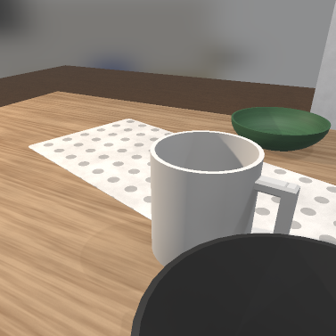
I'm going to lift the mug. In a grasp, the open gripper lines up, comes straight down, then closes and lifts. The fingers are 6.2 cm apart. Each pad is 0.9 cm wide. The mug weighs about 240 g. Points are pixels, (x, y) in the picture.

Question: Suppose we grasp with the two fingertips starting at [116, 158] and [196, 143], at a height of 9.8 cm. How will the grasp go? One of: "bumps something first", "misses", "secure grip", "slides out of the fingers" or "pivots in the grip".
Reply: misses
